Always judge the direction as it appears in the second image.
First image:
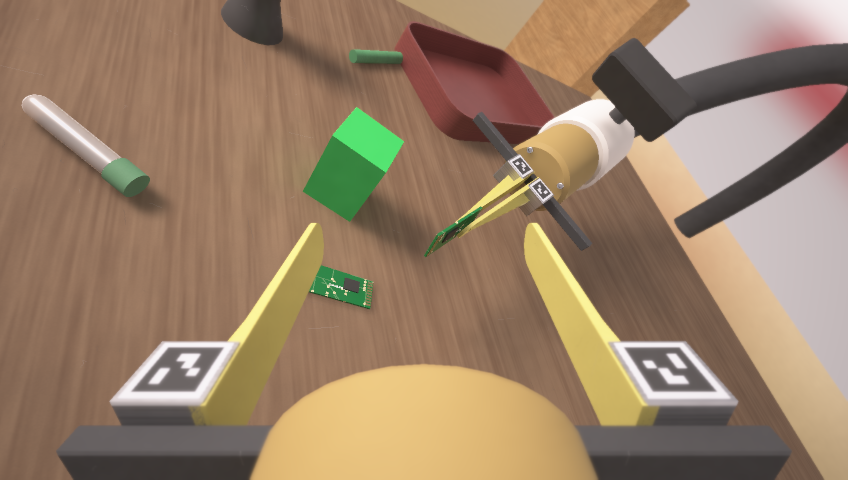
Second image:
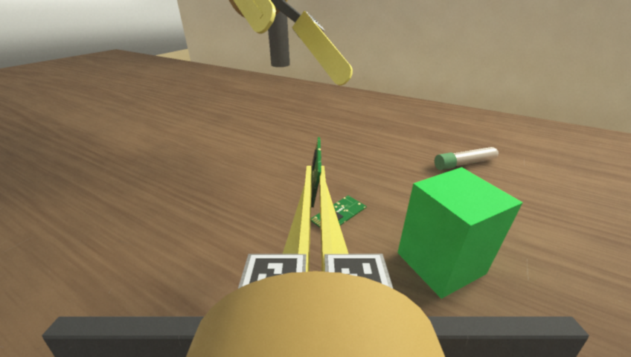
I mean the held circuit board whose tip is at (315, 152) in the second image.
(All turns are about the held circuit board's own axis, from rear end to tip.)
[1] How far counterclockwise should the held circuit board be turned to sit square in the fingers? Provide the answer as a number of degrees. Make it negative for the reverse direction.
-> 10
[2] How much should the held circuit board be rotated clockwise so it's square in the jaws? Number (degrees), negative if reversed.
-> -10
